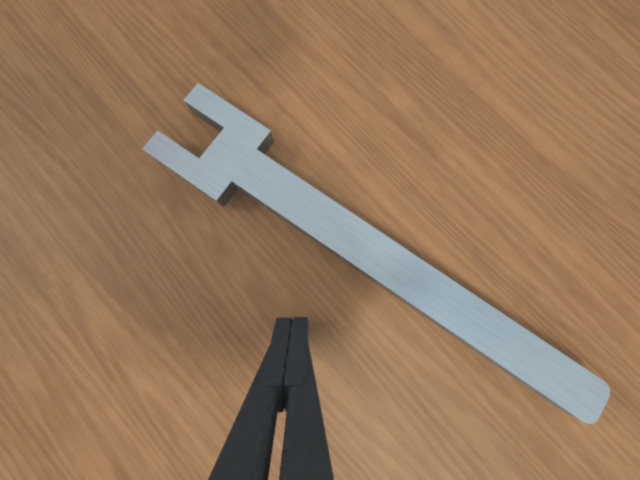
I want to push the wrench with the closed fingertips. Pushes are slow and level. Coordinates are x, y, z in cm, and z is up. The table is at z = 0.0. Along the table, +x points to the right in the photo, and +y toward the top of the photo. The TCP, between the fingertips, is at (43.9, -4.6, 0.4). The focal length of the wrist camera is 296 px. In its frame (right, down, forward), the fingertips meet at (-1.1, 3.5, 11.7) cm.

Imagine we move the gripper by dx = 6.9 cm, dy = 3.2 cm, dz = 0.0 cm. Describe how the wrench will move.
It slides, and turns counterclockwise by about 20° (seen from above).

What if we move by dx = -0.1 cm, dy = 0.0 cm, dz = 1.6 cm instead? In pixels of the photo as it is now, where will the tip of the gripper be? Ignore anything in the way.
(285, 335)

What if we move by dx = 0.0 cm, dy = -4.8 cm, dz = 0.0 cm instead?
(290, 463)

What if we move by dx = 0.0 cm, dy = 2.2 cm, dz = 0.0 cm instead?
(293, 273)
